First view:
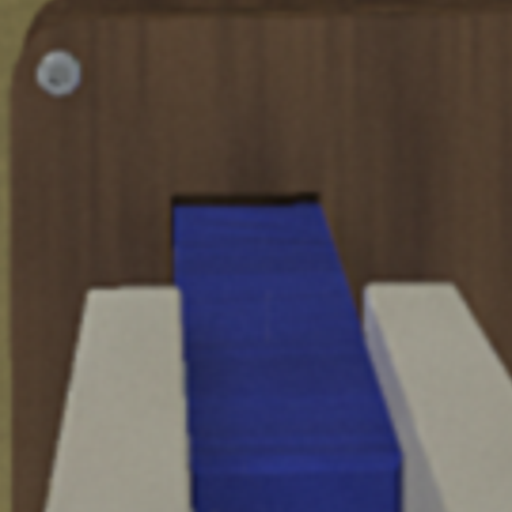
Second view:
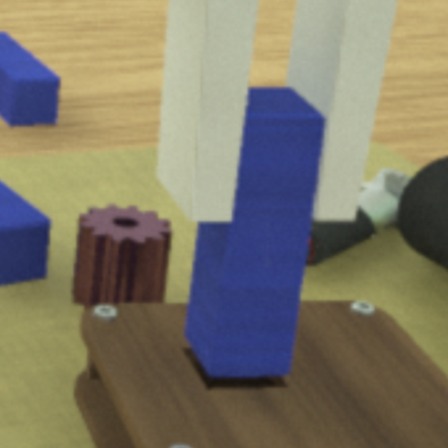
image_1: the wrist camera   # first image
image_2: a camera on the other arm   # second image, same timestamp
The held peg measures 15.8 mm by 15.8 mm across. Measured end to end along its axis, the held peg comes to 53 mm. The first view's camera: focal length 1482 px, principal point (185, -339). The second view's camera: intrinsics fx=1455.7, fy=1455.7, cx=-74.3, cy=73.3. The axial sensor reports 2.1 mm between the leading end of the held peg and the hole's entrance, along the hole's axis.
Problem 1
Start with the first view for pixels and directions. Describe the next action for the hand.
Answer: It's lined up and straight, so guide it straight in.
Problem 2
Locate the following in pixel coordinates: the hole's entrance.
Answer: (246, 268)
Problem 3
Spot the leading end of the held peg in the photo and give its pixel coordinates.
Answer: (247, 277)
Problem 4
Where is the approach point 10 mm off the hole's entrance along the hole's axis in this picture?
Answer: (252, 306)
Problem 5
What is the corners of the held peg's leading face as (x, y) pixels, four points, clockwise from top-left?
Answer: (180, 212), (312, 210), (313, 342), (181, 344)
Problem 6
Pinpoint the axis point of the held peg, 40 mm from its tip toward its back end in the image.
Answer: (280, 475)
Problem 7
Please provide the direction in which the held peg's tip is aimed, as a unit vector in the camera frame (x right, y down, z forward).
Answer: [-0.03, 0.02, 1.00]
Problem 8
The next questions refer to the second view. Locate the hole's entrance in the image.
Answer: (233, 366)
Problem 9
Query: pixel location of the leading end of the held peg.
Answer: (235, 358)
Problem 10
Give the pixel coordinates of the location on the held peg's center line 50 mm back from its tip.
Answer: (266, 115)
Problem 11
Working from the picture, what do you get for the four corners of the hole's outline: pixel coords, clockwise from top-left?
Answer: (181, 347), (259, 345), (288, 387), (207, 389)
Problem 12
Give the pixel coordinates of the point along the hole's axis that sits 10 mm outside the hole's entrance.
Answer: (239, 320)
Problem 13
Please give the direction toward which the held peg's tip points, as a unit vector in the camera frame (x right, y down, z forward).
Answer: [-0.05, 0.95, 0.31]
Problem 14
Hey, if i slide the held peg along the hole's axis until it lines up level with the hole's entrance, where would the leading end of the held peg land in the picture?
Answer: (234, 367)
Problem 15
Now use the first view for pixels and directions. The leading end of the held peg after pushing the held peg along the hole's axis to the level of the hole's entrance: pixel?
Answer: (246, 270)
